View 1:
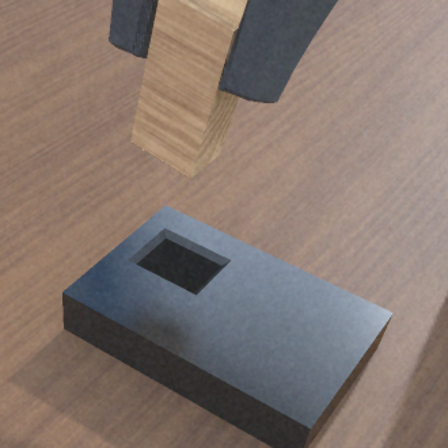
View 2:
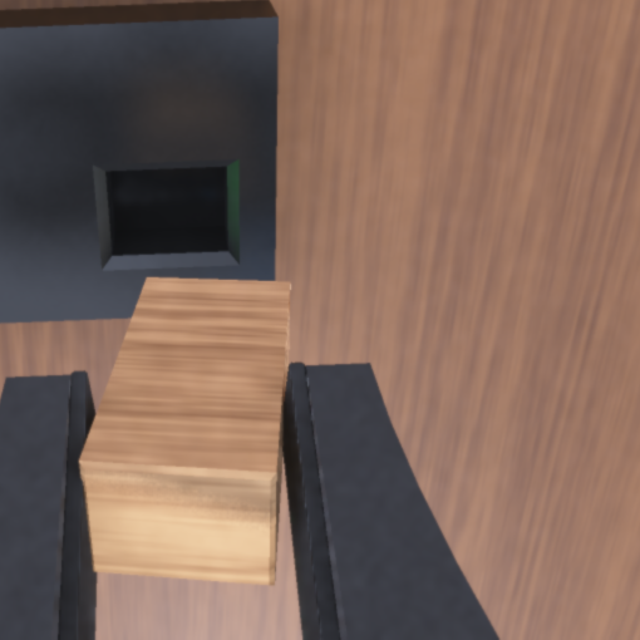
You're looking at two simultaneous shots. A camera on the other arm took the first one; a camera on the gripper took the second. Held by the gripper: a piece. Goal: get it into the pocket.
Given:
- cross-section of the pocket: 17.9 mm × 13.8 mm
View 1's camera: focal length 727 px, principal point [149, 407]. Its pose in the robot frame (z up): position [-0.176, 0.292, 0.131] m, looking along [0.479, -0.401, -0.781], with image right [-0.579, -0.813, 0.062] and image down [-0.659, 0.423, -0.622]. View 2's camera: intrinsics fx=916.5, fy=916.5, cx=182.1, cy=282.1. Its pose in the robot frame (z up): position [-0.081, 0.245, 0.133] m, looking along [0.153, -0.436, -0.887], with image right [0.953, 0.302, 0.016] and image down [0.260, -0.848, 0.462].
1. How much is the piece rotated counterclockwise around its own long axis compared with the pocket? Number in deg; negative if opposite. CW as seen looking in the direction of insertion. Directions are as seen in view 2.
0
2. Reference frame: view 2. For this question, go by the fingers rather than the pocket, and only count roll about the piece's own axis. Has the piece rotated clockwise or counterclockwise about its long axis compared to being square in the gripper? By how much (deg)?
0°
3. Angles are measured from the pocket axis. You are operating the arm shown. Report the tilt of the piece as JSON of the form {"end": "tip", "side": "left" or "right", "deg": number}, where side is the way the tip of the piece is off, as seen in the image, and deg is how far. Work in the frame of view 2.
{"end": "tip", "side": "right", "deg": 9}
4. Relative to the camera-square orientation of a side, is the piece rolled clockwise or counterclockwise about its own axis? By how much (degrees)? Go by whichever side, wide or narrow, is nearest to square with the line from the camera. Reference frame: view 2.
counterclockwise, 11°
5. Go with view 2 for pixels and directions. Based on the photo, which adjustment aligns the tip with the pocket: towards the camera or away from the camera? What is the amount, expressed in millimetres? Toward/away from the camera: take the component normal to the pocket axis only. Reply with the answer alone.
towards, 2.5 mm
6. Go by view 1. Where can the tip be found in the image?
[175, 149]
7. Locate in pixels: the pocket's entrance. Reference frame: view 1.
[179, 260]
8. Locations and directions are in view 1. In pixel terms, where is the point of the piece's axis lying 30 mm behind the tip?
[208, 24]
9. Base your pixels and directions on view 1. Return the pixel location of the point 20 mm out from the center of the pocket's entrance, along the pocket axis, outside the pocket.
[187, 194]
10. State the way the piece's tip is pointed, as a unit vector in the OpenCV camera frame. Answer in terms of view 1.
[-0.19, 0.54, 0.82]
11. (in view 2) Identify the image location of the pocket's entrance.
[168, 216]
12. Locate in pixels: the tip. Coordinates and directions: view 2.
[219, 324]
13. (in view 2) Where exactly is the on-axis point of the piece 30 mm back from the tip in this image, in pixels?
[186, 487]
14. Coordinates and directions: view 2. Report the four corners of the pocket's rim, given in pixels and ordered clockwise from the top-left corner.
[104, 175], [227, 170], [229, 256], [111, 260]
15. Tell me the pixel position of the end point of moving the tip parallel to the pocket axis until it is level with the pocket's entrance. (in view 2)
[209, 229]
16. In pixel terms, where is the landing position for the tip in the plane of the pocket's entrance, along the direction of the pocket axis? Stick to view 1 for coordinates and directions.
[165, 246]
